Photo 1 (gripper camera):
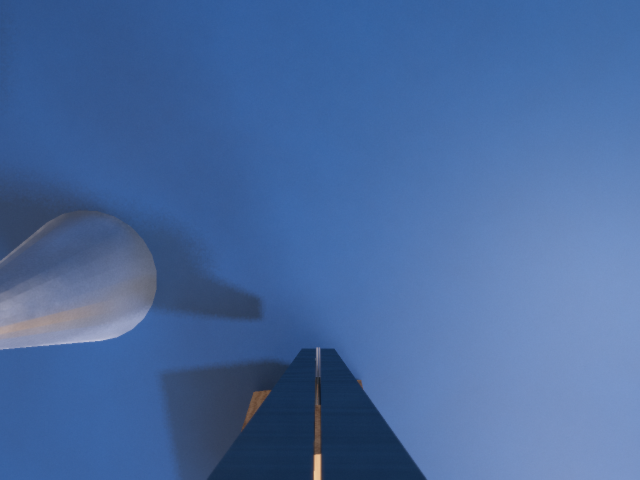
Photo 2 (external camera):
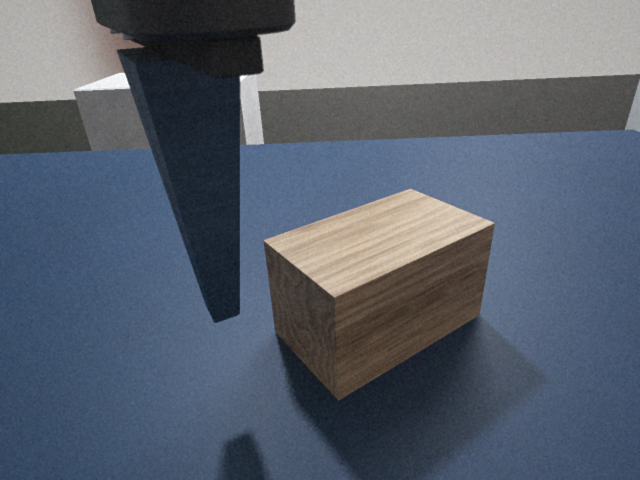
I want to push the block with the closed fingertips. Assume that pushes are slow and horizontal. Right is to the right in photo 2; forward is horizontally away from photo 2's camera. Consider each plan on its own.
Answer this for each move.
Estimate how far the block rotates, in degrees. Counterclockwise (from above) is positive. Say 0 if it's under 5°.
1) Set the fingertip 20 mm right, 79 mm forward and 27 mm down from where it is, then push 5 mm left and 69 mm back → 27
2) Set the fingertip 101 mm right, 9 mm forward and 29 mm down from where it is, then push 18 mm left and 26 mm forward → 25
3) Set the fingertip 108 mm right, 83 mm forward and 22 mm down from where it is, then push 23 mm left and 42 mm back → -10
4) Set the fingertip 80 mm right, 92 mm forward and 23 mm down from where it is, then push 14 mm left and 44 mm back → -19
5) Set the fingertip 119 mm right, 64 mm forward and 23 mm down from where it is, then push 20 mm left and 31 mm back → -14
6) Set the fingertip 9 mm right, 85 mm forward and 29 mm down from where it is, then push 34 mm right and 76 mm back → 46
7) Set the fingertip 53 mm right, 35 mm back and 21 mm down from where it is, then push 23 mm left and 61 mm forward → -45
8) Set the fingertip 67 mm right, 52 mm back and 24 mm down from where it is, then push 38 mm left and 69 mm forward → -39
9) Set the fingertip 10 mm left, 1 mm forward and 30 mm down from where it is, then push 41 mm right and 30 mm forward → -10
